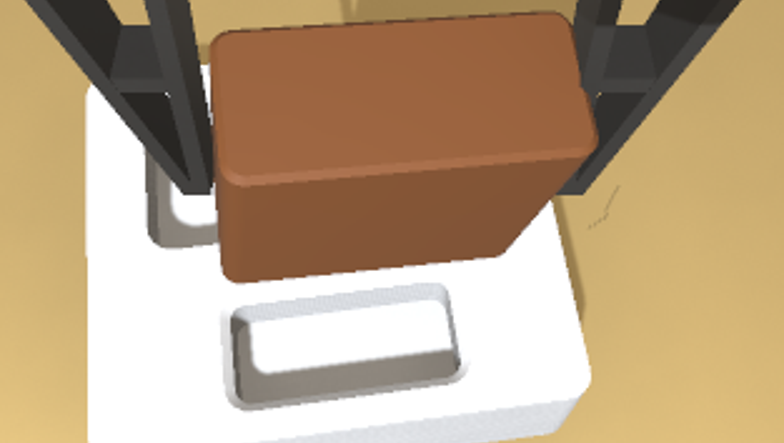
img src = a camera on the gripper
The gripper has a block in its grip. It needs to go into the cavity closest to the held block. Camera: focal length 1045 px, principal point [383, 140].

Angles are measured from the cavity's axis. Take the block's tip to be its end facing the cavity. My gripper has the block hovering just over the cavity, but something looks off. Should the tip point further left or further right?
Further right.

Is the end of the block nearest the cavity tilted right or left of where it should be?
left

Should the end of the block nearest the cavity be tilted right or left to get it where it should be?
right

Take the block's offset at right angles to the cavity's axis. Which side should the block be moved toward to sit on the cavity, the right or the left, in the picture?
left

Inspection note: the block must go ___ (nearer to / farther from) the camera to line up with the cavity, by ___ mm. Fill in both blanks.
Nearer to, 2.4 mm

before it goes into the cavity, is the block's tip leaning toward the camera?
no

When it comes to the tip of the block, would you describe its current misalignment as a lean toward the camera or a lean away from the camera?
Away

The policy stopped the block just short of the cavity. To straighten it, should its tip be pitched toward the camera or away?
Its tip should be pitched toward the camera.

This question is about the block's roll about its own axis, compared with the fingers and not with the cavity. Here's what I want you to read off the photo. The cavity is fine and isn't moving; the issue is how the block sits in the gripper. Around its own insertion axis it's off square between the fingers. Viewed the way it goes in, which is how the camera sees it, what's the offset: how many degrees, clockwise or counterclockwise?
8 degrees counterclockwise

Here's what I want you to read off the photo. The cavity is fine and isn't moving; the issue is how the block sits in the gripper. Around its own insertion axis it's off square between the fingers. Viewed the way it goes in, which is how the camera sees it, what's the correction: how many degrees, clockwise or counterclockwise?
8 degrees clockwise
